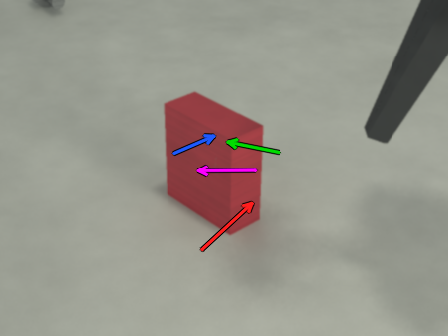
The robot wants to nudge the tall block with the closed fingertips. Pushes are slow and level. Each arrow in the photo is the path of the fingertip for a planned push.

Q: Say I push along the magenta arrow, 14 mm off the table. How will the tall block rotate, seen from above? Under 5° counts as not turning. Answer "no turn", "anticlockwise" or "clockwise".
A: anticlockwise
